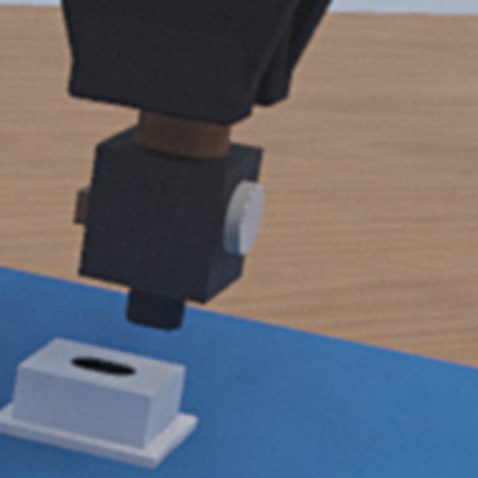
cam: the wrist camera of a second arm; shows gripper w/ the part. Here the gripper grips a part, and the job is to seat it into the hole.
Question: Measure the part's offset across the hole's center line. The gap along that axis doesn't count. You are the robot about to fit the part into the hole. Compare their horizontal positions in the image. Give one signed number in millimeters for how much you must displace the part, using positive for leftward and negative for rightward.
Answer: +5 mm
